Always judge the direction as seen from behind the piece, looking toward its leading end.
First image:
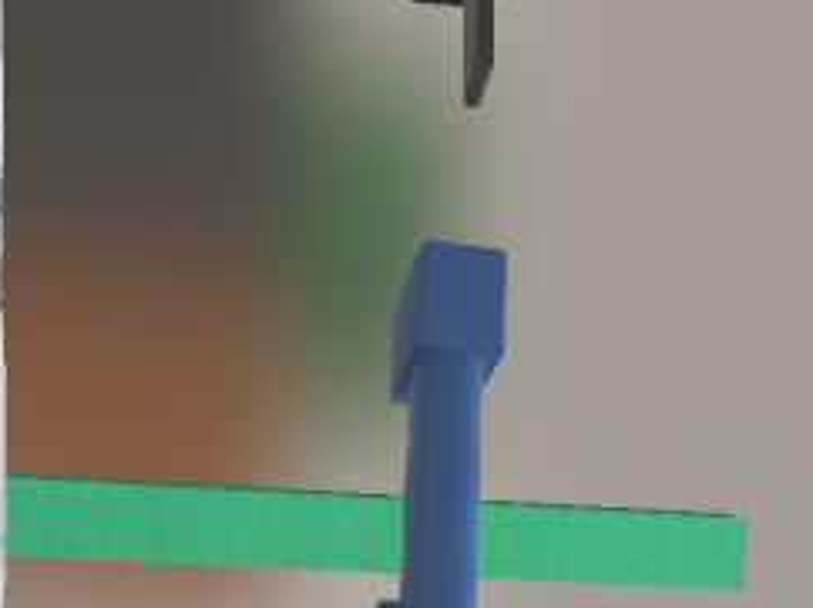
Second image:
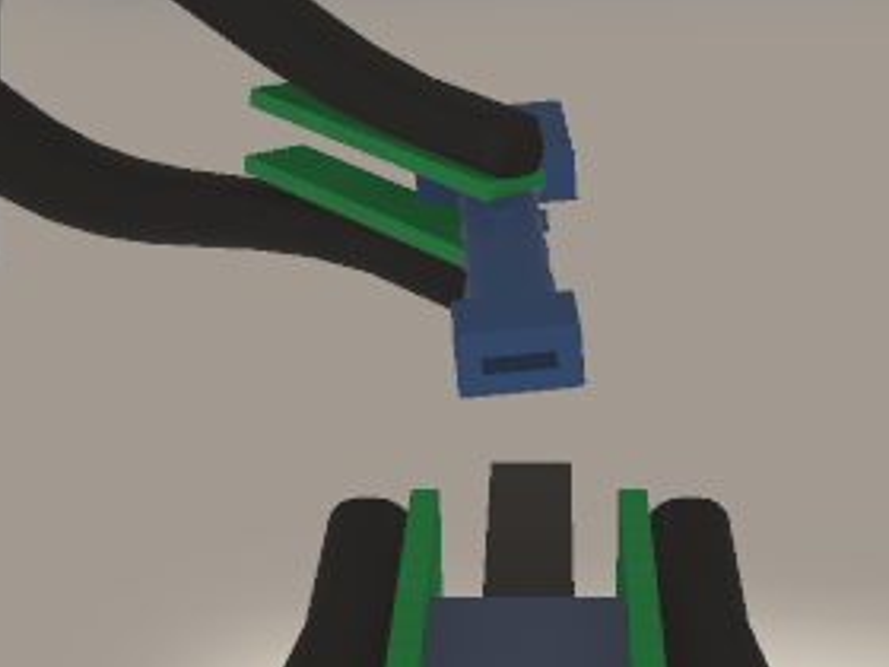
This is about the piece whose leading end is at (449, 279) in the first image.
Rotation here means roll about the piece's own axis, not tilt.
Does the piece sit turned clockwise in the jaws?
Yes
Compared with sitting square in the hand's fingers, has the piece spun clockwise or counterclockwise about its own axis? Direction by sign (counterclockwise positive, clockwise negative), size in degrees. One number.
-13
